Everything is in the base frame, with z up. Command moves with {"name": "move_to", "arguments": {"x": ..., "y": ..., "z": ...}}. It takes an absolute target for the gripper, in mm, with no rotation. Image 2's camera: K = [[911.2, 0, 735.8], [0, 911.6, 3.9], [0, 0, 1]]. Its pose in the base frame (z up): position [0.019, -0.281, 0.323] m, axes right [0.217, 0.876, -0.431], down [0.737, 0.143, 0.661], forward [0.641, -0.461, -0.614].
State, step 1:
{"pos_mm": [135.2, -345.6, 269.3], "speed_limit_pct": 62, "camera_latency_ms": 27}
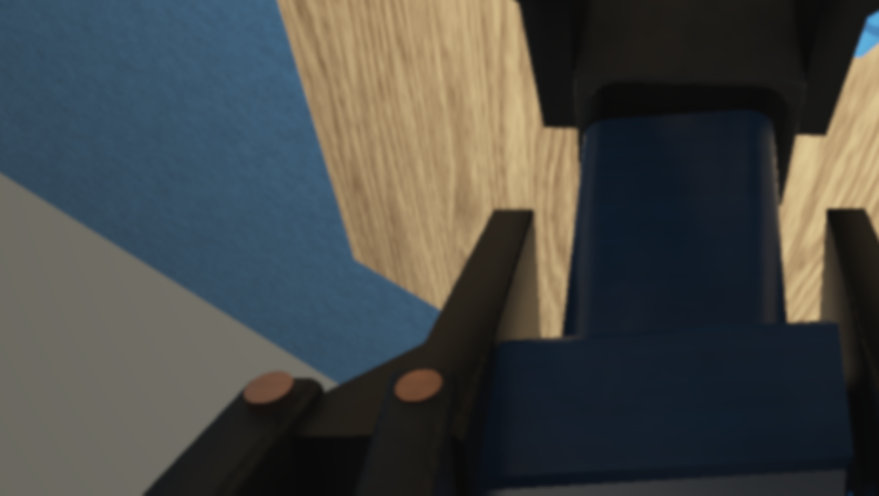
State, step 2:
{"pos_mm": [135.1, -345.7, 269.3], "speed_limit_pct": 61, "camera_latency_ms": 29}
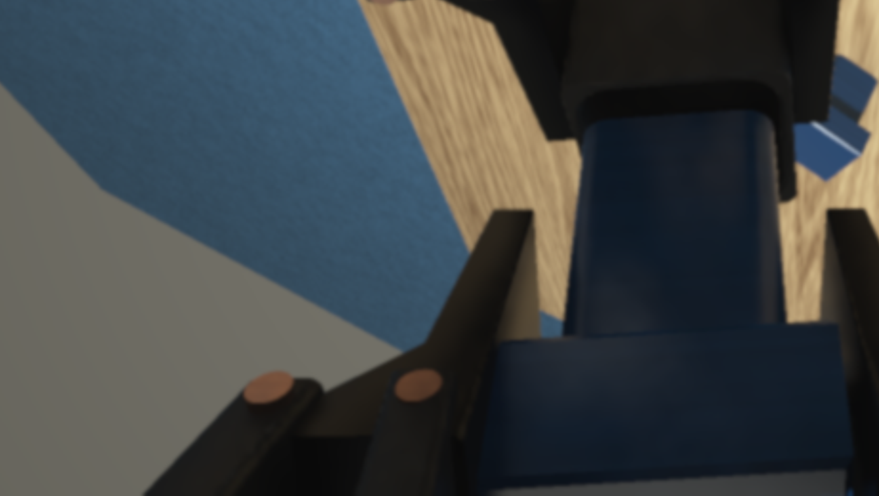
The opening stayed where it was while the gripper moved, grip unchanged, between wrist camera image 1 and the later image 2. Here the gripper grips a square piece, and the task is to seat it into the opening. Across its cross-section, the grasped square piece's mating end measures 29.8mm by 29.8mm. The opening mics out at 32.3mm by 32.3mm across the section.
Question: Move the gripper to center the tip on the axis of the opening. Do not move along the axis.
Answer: {"name": "move_to", "arguments": {"x": 135.9, "y": -345.8, "z": 269.3}}
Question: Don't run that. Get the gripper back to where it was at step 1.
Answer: {"name": "move_to", "arguments": {"x": 135.2, "y": -345.6, "z": 269.3}}
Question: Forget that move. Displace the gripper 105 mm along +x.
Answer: {"name": "move_to", "arguments": {"x": 240.1, "y": -345.7, "z": 269.3}}
